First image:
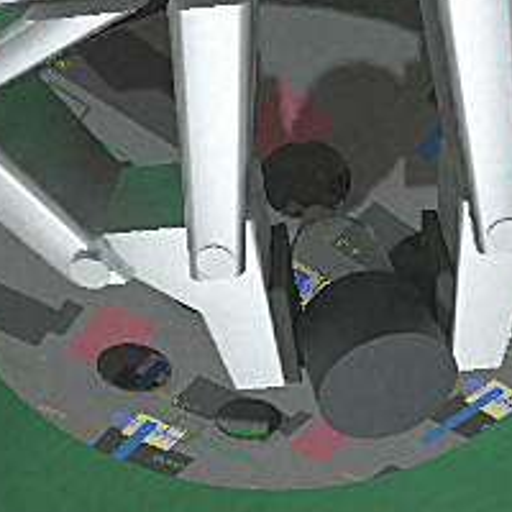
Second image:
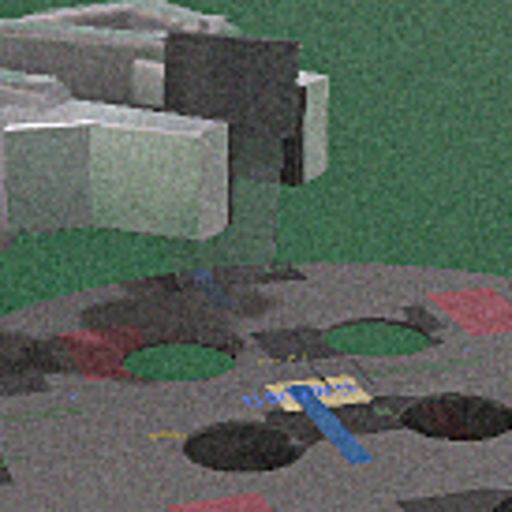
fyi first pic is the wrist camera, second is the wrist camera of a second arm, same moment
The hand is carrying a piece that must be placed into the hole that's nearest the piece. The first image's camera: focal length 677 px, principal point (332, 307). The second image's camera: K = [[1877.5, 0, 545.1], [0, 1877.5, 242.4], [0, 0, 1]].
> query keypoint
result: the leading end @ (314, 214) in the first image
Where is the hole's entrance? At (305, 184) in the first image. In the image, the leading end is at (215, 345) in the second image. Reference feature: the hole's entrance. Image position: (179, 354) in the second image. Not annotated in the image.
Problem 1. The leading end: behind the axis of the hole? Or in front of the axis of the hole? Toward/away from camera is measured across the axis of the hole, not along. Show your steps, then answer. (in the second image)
The second image: leading end at (215, 345), hole at (179, 354)
The first image: leading end at (314, 214), hole at (305, 184)
Let g be the gap along the axis, d the offset away from the second image's camera, and s the offset to the right in the second image
s ≈ 5.2 mm
In the second image it looks 1.3 mm out along the axis: 0.92 g + 0.38 d = 1.3
In the first image it looks 1.6 mm across the axis (right is positive): 0.83 d + 0.56 s = 1.6
Solving: g = 2.1 mm, d = -1.6 mm
Final answer: in front
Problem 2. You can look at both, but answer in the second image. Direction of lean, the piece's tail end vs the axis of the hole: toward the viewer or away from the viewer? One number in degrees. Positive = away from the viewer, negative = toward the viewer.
11
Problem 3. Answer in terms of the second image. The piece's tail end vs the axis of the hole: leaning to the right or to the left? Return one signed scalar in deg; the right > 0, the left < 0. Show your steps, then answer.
Leading end at (215, 345)
30 mm back along its center line: (227, 144)
If it were straight, that would be at (217, 151)
The difference has a component of 10.1 px to the right
At about 6.99 px/mm, that's 10.1 / 6.99 = 1.4 mm
Its tail end leans asin(1.4 / 30) = 3° that way, so its leading end points to the left
Final answer: 3
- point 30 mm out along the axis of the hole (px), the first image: (308, 295)
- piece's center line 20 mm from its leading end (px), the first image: (341, 277)
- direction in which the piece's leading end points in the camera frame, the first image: [-0.24, -0.61, 0.76]
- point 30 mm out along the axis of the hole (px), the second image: (180, 161)
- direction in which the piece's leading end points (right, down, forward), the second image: [-0.08, 0.99, 0.12]
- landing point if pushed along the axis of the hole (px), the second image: (214, 358)
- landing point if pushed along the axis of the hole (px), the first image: (314, 208)
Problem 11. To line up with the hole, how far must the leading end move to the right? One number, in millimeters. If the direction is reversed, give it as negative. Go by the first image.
-1.5
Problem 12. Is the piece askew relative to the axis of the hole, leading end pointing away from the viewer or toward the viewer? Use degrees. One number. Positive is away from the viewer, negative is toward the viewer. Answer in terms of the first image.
4
